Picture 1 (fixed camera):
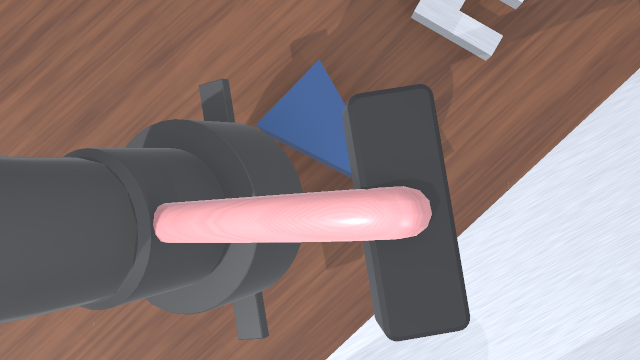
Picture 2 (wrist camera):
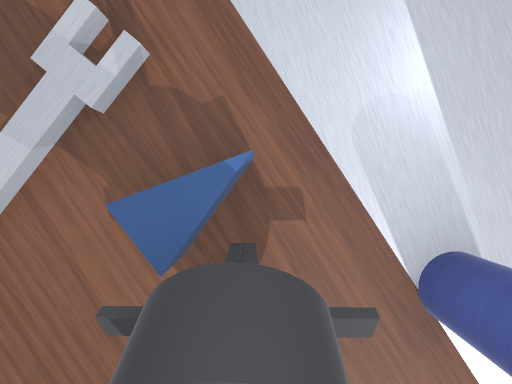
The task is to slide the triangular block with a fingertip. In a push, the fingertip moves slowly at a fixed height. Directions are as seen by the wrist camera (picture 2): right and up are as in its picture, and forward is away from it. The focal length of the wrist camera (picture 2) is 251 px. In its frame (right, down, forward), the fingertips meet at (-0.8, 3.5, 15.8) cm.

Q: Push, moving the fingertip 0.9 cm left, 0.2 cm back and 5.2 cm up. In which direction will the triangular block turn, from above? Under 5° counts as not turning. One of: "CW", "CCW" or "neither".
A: CCW

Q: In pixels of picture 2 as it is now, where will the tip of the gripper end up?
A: (229, 164)
